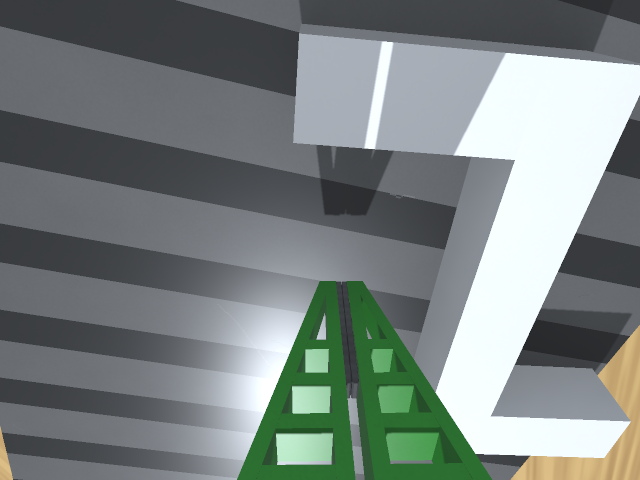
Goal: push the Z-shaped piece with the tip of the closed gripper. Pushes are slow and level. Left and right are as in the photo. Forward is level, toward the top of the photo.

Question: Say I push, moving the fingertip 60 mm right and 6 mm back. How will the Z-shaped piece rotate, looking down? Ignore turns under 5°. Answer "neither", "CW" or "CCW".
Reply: neither
